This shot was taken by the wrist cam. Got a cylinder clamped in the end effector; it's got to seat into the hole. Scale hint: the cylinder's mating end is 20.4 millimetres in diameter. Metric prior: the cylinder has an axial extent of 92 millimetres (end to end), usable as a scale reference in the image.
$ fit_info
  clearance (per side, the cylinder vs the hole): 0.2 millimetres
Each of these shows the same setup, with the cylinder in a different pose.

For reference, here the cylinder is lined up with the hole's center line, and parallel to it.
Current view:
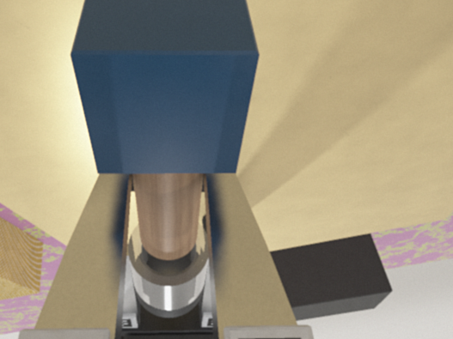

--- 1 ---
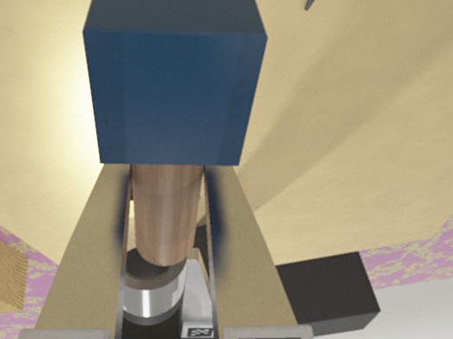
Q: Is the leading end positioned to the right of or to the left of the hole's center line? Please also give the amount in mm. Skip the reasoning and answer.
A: Right, 6 mm

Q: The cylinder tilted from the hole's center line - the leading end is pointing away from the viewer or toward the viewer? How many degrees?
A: Toward, 2°

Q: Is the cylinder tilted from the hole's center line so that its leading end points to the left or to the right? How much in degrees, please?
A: 0°

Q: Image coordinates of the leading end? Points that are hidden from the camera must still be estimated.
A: (164, 241)

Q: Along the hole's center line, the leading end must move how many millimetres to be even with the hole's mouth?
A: 8 mm
